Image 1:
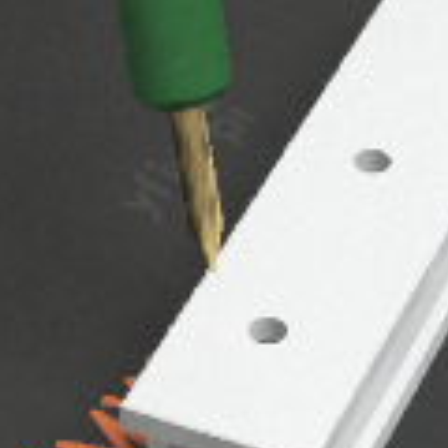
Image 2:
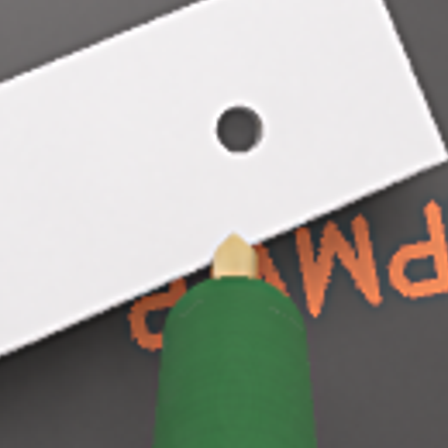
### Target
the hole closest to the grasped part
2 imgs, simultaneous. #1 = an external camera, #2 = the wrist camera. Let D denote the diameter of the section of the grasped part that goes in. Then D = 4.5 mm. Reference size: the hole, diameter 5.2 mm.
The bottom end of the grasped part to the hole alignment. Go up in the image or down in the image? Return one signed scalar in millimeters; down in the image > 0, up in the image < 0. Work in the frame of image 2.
-11.2
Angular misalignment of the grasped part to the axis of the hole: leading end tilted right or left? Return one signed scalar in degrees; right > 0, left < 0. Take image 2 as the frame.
8
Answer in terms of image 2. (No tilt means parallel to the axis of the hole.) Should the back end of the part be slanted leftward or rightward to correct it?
It should be slanted rightward.
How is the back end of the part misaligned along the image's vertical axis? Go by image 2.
Tilted down
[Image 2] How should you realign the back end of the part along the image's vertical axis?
Tilt it up
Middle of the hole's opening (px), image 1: (267, 330)
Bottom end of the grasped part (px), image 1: (213, 272)
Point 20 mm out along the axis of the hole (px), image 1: (269, 213)
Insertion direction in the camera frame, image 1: [0.05, 0.77, 0.63]
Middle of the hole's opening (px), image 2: (239, 129)
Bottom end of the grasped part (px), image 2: (234, 234)
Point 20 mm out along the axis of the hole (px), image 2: (272, 117)
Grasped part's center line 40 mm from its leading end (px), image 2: (234, 415)
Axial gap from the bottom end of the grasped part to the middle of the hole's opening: 2.2 mm
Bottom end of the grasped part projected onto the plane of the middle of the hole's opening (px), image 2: (231, 234)
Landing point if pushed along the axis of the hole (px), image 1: (213, 284)
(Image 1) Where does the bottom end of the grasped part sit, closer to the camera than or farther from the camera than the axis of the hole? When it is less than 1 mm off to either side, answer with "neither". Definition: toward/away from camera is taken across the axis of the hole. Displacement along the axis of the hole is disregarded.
Farther
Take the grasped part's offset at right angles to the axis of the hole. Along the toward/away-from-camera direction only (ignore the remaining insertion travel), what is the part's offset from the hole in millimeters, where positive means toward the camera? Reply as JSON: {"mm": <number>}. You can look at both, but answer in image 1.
{"mm": -8.7}
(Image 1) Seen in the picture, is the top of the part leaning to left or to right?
left
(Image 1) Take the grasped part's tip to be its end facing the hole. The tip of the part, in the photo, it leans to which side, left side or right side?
right
